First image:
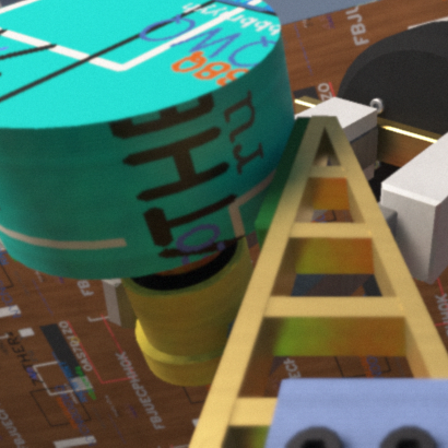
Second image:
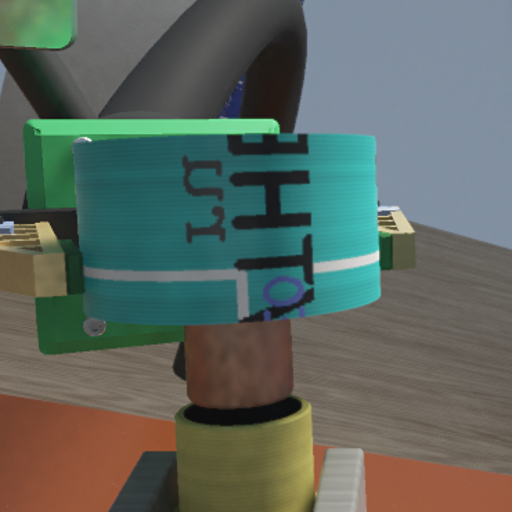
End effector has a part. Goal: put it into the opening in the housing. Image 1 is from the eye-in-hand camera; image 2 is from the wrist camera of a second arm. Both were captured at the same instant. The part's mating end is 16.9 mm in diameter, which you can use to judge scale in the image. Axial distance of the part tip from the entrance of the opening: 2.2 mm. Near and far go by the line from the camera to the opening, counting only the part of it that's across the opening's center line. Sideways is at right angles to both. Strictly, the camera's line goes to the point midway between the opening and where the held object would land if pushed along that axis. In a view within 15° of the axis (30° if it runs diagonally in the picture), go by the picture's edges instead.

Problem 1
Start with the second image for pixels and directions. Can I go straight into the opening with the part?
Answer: Yes. It's lined up and straight, so guide it straight in.
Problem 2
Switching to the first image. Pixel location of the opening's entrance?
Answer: [183, 251]
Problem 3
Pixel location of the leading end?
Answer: [182, 241]
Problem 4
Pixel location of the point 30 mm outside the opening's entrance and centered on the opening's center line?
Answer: [136, 112]
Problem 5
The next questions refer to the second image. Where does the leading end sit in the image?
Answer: [241, 395]
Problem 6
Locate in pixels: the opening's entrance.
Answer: [243, 408]
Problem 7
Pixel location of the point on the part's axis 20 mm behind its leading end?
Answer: [235, 271]
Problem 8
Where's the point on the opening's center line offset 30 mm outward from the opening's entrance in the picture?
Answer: [234, 222]
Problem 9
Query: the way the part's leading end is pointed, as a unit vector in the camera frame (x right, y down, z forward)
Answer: [0.03, 0.99, 0.10]
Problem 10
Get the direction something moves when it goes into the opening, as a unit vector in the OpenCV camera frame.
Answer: [0.03, 0.99, 0.11]
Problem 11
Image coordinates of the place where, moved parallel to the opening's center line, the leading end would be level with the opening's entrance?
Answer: [241, 408]
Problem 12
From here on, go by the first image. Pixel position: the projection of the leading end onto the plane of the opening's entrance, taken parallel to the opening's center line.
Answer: [185, 250]
